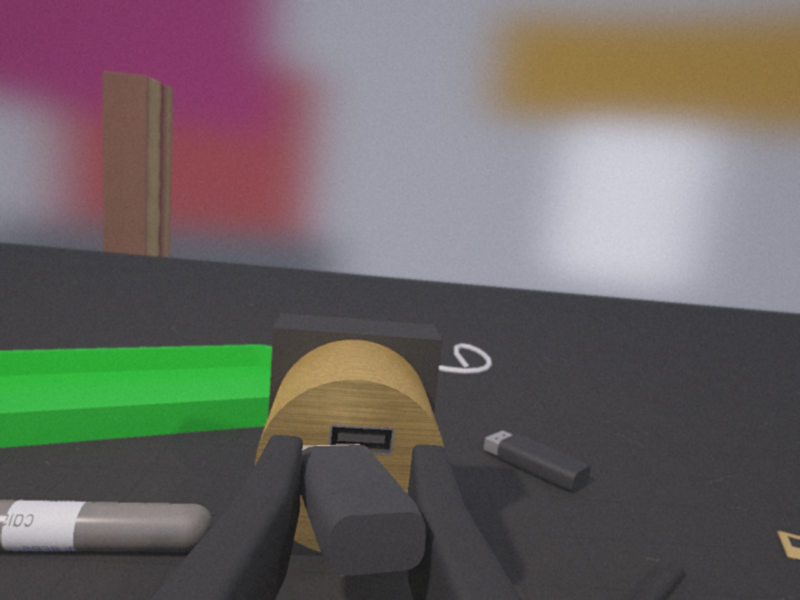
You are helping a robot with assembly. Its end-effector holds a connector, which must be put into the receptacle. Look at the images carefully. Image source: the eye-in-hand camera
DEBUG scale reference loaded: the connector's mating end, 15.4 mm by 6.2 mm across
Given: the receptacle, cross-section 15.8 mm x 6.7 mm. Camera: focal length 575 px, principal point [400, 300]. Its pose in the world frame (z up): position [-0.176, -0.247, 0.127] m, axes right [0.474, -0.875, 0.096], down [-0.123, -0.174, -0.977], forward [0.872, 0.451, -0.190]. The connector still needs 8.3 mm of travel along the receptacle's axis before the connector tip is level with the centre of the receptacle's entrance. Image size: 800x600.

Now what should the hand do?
Tilt the connector's back end 12 degrees to the left and 10 degrees away from the viewer, pivoting on its tip. Shift the connector 8.2 mm to the right and 0.7 mm toward the viewer. Then slide it straight in.
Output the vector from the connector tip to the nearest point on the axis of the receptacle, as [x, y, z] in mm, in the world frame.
[4.4, -6.8, 1.1]
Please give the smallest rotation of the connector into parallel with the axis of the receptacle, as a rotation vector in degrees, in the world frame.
[6, -9, -11]
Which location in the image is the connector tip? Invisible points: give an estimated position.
[328, 457]
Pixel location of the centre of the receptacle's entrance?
[361, 440]
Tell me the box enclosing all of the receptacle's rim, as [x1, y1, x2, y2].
[330, 426, 392, 453]
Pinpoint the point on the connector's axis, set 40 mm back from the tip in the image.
[365, 521]
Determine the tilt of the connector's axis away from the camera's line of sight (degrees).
19 degrees
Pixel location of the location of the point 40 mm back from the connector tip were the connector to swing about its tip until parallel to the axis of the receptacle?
[319, 560]
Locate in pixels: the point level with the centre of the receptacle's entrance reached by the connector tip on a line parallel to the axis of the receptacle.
[329, 442]
